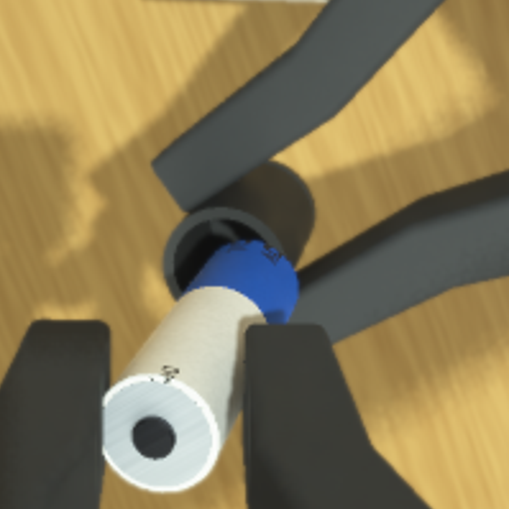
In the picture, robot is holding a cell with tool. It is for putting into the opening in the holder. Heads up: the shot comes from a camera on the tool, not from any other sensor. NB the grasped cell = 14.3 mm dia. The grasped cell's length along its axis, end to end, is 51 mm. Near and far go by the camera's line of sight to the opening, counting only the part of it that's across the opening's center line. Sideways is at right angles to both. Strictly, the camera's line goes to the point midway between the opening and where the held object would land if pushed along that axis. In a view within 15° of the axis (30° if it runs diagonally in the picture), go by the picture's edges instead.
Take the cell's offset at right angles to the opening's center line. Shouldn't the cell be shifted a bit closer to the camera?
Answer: No
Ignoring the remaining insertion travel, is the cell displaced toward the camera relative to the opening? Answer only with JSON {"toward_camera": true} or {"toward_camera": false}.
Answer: {"toward_camera": true}
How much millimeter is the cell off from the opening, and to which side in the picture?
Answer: 4.7 mm to the right
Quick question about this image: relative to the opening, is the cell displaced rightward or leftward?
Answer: It's displaced rightward.
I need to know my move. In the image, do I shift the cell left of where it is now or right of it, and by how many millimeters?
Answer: Left of it, 4.7 mm
